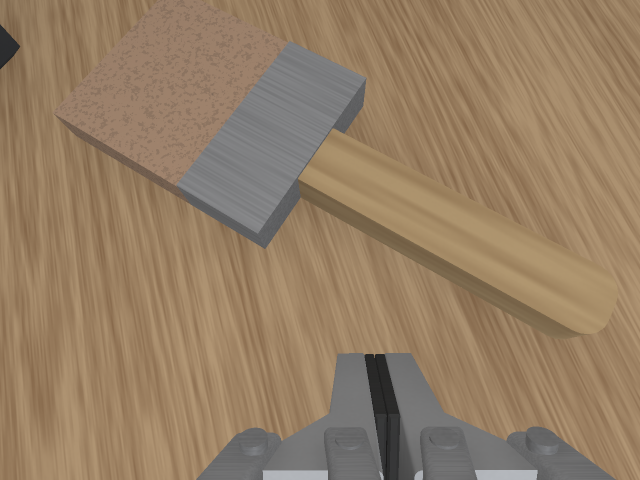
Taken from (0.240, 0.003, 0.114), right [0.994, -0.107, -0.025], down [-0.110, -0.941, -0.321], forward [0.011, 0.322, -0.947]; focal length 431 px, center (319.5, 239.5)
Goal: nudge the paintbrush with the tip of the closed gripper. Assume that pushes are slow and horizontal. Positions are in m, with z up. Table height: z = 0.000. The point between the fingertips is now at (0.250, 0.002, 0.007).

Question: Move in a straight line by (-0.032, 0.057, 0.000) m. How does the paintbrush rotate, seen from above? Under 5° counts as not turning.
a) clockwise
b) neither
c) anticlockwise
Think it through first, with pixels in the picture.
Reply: The push goes from (374, 385) to (228, 181).
In the picture, it goes mostly up.
The center of mass is at (287, 147).
The push's line passes left of the center of mass.
Pushing up, left of the center of mass, turns it clockwise.
Answer: a

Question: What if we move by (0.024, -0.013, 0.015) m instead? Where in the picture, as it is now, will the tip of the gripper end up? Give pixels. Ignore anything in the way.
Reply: (515, 442)

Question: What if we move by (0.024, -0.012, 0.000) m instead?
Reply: (485, 429)

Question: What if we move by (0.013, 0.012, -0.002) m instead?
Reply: (416, 328)

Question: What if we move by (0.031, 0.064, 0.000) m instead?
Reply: (450, 135)
